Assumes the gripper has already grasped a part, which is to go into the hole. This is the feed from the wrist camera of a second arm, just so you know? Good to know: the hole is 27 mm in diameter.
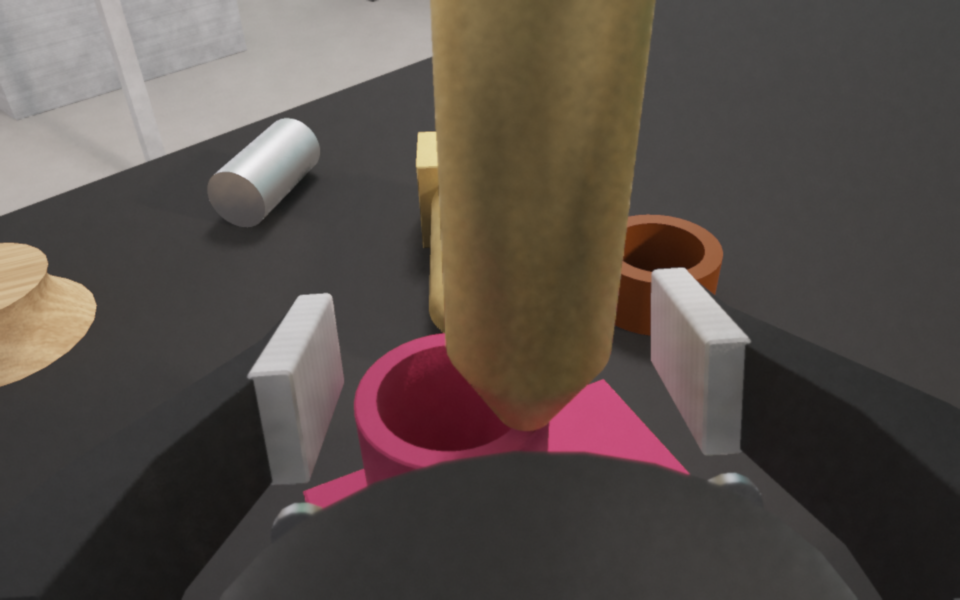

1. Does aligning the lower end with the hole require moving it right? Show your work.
Lower end at (525, 410), hole at (452, 393)
Gap along the axis ≈ 2.0 mm
Pushed straight in, it lands at (525, 418)
Its miss has a component of 72.3 px right
Scale that way ≈ 5.72 px/mm
Offset = 72.3 / 5.72 = 12.6 mm
Final answer: No

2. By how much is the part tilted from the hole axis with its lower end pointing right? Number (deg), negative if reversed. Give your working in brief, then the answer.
Lower end at (525, 410)
50 mm back along its center line: (536, 136)
If it were straight, that would be at (529, 137)
The difference has a component of 6.8 px right
At about 7.69 px/mm, that's 6.8 / 7.69 = 0.9 mm
Its top leans asin(0.9 / 50) = 1° that way, so its lower end points left
Final answer: -1

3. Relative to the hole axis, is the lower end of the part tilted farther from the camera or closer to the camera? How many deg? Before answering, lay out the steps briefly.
If it were straight, the part would be seen about 45° from end-on
It's seen about 45° from end-on
Its top leans 45 - 45 = 0°
Final answer: 0 deg

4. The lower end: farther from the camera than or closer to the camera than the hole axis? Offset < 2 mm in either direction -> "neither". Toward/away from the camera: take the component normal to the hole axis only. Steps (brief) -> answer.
Lower end at (525, 410), hole at (452, 393)
Gap along the axis ≈ 2.0 mm
Pushed straight in, it lands at (525, 418)
Its miss has a component of 26.7 px closer to the camera
Scale that way ≈ 4.09 px/mm
Offset = 26.7 / 4.09 = 6.5 mm
Final answer: Closer
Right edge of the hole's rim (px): (527, 391)
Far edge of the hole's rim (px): (453, 344)
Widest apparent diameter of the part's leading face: 56 px
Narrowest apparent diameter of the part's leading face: 40 px
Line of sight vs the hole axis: 46 deg
